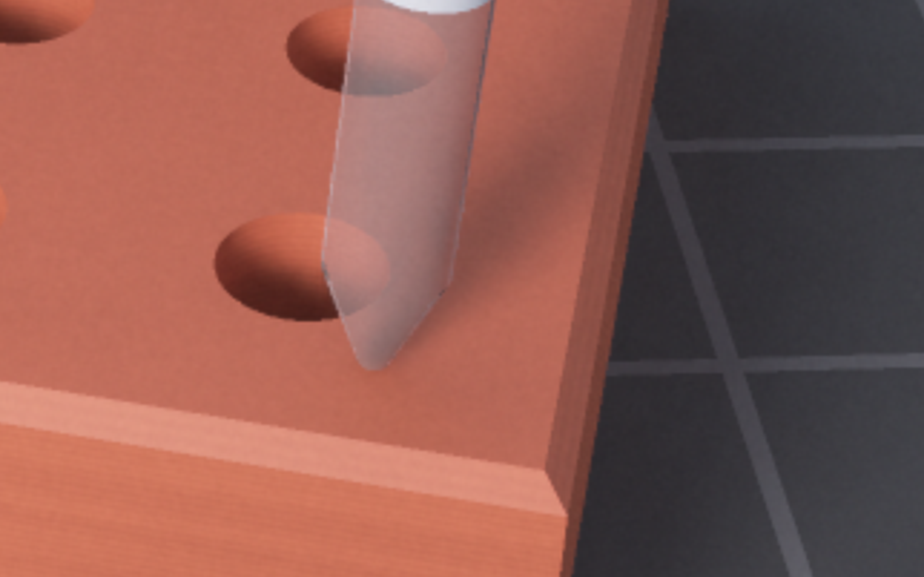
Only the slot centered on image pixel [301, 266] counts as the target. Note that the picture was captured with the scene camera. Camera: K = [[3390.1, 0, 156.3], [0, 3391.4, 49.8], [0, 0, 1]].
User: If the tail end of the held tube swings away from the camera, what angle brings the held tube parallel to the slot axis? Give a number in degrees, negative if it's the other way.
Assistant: -1
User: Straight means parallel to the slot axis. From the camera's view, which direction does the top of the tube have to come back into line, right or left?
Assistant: Left
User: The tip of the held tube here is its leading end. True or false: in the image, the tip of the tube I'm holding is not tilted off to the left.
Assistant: False
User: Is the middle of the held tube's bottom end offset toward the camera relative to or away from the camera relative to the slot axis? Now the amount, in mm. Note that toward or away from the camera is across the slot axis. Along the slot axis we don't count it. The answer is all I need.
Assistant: toward, 9.9 mm
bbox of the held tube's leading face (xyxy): [357, 350, 389, 370]
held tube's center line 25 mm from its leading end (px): [417, 50]
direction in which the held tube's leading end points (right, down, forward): [-0.08, 0.83, 0.55]
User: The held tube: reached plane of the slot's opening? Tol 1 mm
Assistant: yes
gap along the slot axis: 0.2 mm
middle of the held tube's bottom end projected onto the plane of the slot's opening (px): [373, 362]
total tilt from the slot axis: 3°
